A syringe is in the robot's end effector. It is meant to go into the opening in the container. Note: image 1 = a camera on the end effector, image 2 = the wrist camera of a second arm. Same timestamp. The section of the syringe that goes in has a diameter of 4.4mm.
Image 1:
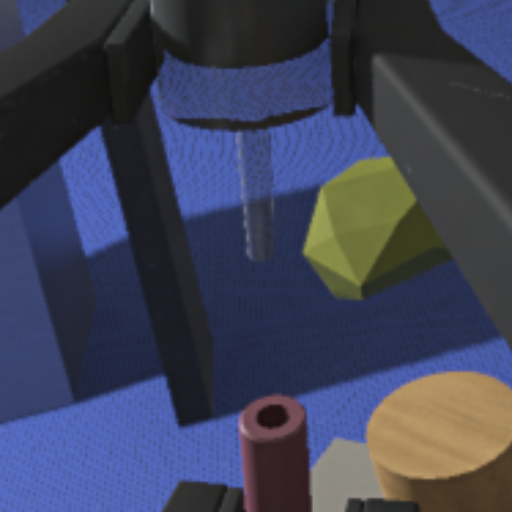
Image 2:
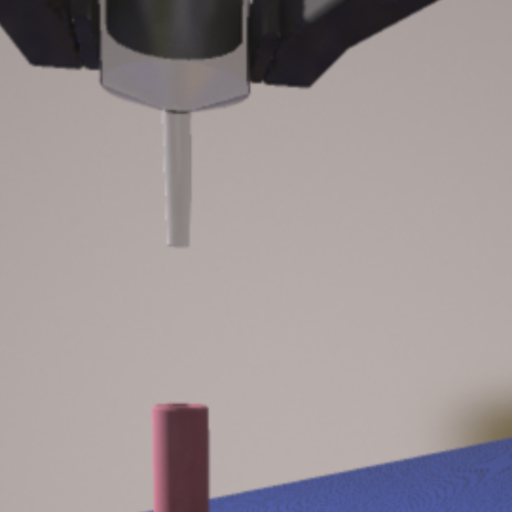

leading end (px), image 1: (262,254)
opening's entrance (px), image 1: (272,416)
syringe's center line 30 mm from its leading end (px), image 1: (246,39)
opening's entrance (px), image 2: (180,405)
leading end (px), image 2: (178,245)
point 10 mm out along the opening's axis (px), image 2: (179,343)
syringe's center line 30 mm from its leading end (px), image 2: (175,37)
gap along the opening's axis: 25.2 mm
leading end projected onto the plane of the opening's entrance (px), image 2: (180,405)
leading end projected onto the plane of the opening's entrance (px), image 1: (272,416)
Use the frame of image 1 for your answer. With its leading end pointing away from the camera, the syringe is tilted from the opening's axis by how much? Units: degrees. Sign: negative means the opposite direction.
0
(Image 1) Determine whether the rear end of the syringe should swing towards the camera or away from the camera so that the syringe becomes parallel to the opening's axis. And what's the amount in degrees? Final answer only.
0 degrees
